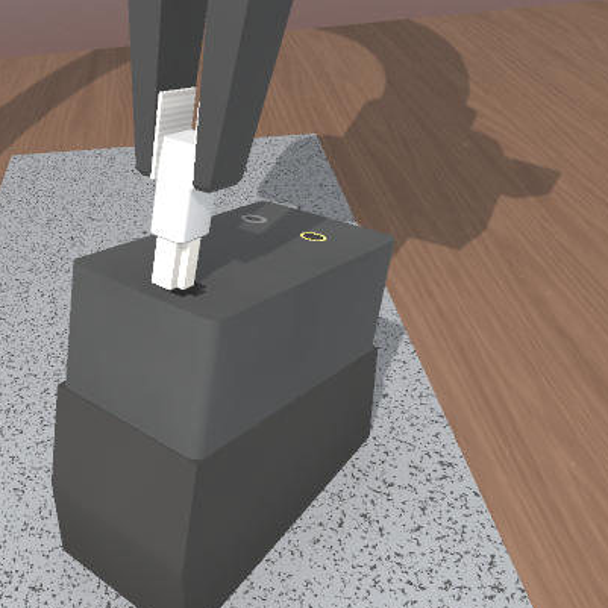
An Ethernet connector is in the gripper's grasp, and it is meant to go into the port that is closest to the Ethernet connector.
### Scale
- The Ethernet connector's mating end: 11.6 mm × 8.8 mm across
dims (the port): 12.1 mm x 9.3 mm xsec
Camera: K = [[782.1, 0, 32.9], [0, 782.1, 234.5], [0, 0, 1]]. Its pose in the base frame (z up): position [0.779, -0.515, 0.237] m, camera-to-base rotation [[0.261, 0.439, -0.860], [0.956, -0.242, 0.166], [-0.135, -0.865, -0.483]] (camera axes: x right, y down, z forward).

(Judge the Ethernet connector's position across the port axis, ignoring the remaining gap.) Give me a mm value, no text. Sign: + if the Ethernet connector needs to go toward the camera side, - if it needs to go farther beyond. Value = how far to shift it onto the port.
3
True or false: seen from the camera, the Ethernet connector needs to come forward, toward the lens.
True
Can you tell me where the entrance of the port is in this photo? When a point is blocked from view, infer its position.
(185, 287)
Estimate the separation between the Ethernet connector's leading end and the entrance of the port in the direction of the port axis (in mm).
0
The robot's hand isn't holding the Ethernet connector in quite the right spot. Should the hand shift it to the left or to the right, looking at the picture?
It should shift it to the right.
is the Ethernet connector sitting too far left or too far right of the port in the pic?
too far left
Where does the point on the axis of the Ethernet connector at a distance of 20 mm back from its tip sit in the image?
(181, 217)
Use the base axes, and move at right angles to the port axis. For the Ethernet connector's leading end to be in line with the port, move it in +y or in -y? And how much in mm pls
2 mm +y
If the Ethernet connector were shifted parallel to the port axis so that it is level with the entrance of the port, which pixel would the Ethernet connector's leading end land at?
(172, 282)
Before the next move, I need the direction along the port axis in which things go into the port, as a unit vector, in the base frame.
[0.11, -0.21, -0.97]
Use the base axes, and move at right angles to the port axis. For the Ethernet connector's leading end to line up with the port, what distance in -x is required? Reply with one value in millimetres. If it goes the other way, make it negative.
-4
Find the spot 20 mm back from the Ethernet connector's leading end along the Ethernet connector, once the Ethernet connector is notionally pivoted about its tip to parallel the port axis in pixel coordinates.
(180, 216)
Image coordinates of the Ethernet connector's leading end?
(172, 281)
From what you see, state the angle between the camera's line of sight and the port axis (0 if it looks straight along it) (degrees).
67
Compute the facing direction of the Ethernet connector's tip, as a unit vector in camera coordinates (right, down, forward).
[-0.06, 0.93, 0.37]
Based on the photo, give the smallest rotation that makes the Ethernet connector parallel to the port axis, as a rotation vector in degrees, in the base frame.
[0, -2, 1]
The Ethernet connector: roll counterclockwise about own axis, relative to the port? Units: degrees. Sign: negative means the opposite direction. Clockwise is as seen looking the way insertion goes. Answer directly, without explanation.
+2
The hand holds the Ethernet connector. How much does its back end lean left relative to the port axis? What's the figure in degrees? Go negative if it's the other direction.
-1
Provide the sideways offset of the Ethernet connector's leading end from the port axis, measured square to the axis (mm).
5
